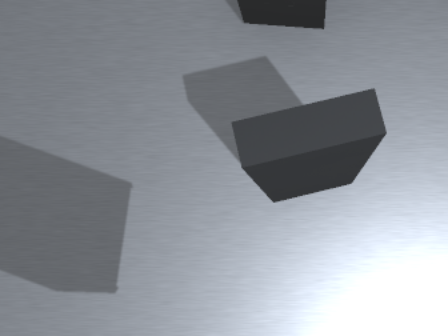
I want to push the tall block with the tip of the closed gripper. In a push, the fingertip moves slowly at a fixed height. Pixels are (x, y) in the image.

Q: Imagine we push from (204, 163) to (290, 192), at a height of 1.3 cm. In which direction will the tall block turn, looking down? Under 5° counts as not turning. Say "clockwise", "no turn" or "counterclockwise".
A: counterclockwise
